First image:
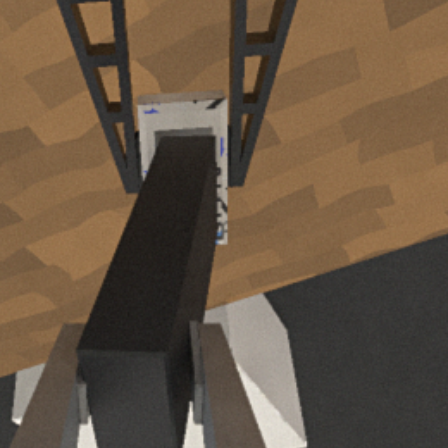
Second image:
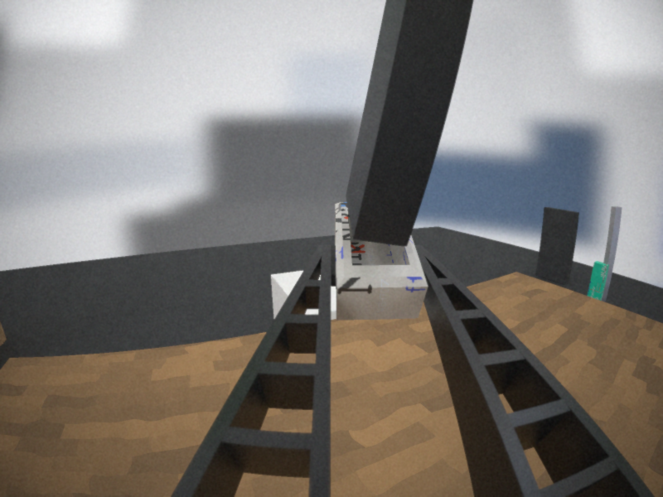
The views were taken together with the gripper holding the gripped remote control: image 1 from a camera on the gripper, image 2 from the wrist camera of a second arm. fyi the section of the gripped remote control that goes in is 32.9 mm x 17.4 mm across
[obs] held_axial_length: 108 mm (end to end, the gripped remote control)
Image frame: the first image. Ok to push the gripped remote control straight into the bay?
No. Tilt the gripped remote control's rear end 10 deg right and 5 deg to the near side, pivoting on its tip. Move the gripped remote control 1.9 mm left and 0.8 mm to the far side. Then guide it straight in.
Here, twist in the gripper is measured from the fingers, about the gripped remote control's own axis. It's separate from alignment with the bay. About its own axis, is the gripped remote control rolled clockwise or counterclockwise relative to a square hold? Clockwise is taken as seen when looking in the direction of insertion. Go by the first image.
Counterclockwise
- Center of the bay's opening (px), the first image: [185, 181]
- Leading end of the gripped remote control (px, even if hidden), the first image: [191, 183]
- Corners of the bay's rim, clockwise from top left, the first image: [153, 130], [212, 126], [213, 227], [159, 230]
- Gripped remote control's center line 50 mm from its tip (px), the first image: [170, 263]
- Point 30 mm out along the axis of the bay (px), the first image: [189, 212]
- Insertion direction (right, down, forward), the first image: [0.00, -0.53, 0.85]
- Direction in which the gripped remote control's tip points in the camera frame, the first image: [0.16, -0.63, 0.76]
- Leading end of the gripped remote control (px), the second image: [372, 219]
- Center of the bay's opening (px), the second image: [375, 233]
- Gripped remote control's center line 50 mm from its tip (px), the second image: [407, 77]
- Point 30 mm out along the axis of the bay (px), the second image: [382, 157]
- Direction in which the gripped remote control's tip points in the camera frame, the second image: [-0.17, 0.83, 0.53]
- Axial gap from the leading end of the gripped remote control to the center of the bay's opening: 6.8 mm
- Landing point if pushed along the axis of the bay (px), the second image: [371, 235]
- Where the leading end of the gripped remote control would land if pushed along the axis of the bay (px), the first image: [190, 177]
